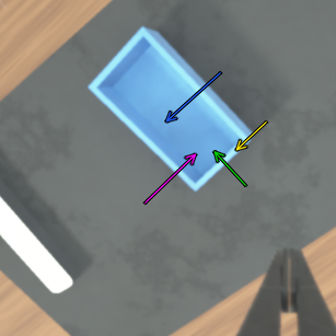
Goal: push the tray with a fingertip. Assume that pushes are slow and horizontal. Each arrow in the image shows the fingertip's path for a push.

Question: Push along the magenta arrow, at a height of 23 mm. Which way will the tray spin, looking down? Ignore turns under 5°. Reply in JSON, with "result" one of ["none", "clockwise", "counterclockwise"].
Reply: {"result": "counterclockwise"}
